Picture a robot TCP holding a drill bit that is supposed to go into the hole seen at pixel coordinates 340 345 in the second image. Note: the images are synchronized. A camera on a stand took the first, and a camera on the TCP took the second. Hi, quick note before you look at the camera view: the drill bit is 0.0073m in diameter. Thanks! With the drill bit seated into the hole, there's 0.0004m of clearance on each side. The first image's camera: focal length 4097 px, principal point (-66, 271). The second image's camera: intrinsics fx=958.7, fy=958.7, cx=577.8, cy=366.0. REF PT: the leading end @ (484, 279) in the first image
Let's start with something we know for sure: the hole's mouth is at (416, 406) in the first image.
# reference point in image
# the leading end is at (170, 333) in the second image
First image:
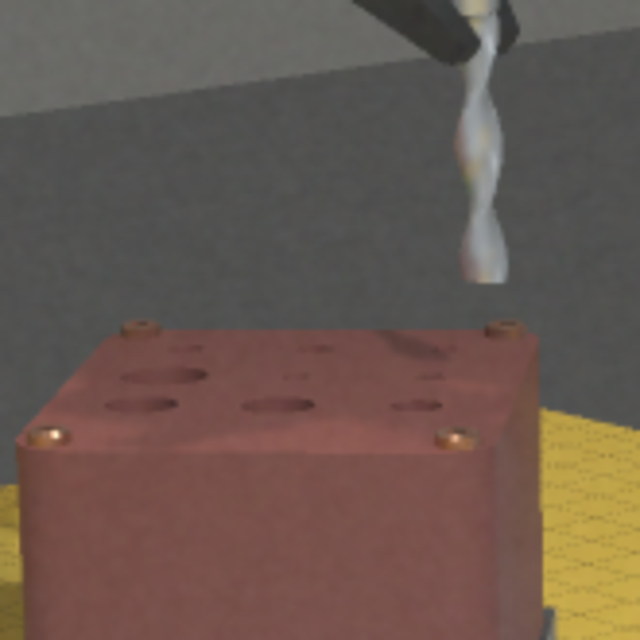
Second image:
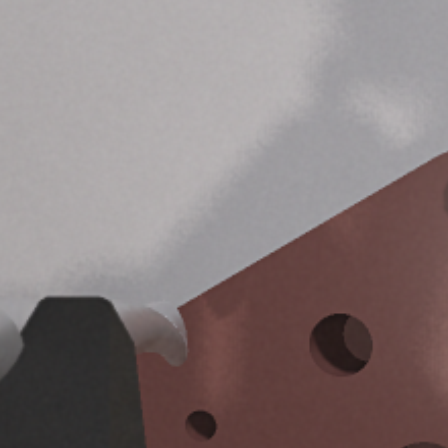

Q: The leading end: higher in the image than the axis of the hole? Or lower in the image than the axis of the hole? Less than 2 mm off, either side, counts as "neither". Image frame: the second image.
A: Higher
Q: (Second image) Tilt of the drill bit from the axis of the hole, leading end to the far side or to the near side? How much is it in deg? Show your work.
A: Leading end at (170, 333)
10 mm back along its center line: (138, 336)
If it were straight, that would be at (129, 340)
The difference has a component of 9.8 px to the near side
At about 9.98 px/mm, that's 9.8 / 9.98 = 1.0 mm
Its back end leans asin(1.0 / 10) = 6° that way, so its leading end points to the far side
So: Far side, 6°
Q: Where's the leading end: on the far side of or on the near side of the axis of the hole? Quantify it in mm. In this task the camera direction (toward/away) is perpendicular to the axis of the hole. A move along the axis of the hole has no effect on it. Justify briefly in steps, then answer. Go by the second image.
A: The second image: leading end at (170, 333), hole at (340, 345)
The first image: leading end at (484, 279), hole at (416, 406)
Let g be the gap along the axis, d the offset away from the second image's camera, and s the offset downward in the second image
s ≈ -6.0 mm
In the second image it looks 16.6 mm out along the axis: 0.24 g + 0.97 d + 0.09 s = 16.6
In the first image it looks 19.1 mm out along the axis: 0.98 g + 0.2 d + 0.08 s = 19.1
Solving: g = 17.2 mm, d = 13.4 mm
So: Far side, 13.4 mm
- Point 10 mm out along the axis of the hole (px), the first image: (414, 341)
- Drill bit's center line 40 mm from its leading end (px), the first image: (473, 24)
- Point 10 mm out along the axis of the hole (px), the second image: (320, 352)
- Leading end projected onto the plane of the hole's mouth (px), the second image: (226, 324)
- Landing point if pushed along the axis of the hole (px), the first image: (486, 390)
